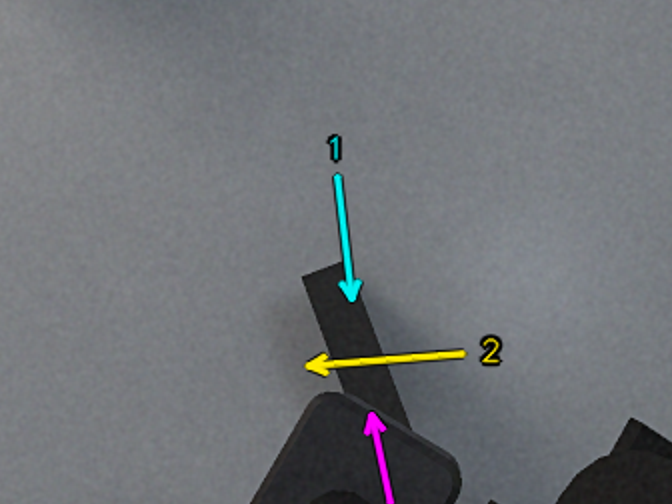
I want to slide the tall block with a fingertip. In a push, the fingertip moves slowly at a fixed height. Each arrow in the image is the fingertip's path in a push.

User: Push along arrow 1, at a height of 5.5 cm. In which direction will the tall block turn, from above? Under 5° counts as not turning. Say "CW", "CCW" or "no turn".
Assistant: no turn
